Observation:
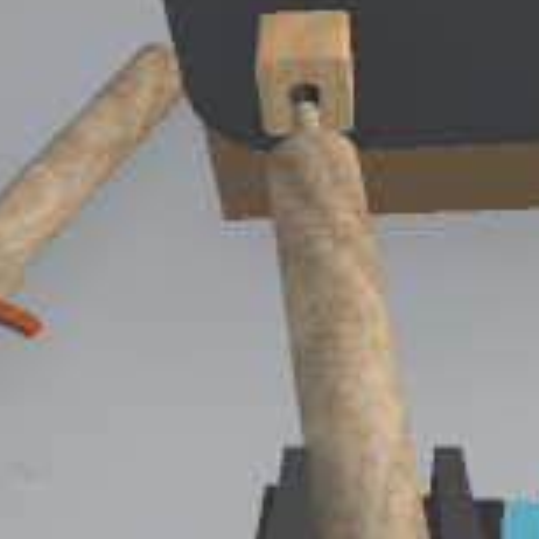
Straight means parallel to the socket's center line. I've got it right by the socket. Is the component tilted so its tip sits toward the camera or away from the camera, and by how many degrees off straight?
Tip toward the camera, 7°
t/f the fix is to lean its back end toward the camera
true
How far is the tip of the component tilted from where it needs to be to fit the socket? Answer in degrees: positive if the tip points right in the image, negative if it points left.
-9°
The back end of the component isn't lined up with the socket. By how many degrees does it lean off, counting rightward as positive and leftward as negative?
+9°
